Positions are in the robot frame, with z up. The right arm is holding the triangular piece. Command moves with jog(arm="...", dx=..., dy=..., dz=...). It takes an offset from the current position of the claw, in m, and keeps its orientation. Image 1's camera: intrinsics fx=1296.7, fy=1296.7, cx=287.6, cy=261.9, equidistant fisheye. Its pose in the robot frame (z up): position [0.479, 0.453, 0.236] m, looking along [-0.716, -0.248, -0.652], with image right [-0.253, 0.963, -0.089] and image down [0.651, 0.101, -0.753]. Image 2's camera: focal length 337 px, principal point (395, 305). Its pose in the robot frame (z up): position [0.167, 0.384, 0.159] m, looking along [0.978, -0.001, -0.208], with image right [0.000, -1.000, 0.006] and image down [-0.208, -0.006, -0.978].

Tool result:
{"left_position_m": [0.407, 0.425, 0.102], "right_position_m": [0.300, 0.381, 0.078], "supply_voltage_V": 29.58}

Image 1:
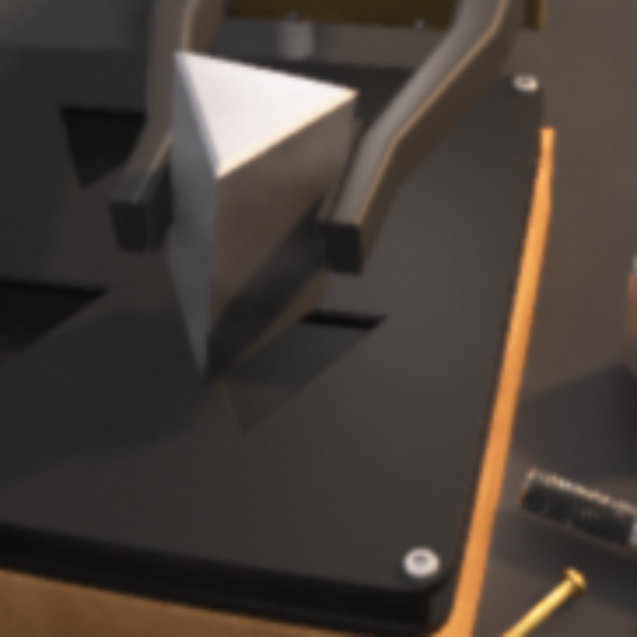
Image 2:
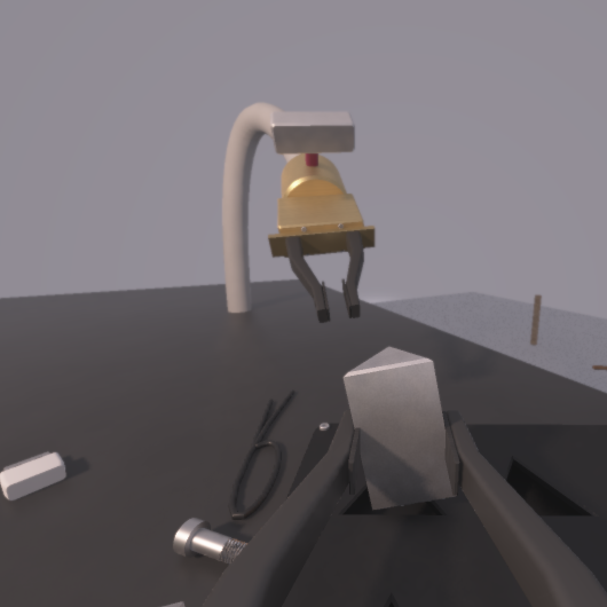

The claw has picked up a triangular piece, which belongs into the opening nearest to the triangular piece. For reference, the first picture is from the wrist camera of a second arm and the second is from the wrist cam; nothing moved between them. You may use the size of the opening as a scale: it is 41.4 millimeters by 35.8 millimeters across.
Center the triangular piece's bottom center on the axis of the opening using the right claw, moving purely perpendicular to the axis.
jog(arm="right", dx=0.003, dy=0.009, dz=0.000)

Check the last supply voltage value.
29.58 V
